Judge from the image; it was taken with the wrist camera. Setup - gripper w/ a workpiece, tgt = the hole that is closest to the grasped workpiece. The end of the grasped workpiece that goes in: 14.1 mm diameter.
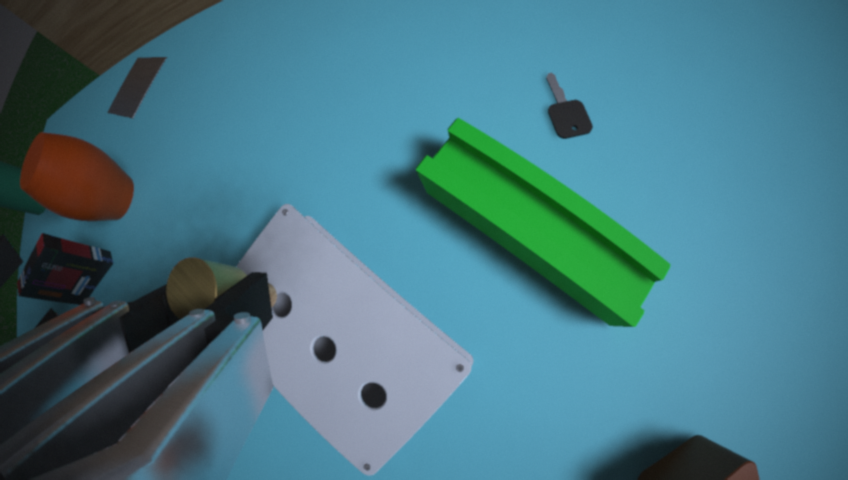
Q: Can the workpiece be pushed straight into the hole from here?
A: No. Swing the workpiece's tail end 10 degrees away from the camera, pivoting on its tip. Shift the workpiece 3.9 mm down in the image and 5.1 mm away from the camera. Then guide it straight in.

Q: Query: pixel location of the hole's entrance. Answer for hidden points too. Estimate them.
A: (280, 304)

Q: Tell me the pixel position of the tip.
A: (265, 295)

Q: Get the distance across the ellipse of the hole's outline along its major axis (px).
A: 25 px

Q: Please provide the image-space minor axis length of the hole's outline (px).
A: 21 px

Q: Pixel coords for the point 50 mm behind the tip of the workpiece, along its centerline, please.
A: (215, 292)

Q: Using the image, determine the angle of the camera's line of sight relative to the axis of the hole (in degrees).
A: 31 degrees

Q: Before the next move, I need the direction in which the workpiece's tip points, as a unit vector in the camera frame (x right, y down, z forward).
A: [0.01, 0.18, 0.98]

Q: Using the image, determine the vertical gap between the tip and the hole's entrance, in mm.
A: 23.5 mm

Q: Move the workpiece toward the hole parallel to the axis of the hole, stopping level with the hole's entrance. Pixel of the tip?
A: (288, 298)

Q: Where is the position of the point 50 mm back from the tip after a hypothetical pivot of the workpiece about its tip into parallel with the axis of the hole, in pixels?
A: (200, 286)
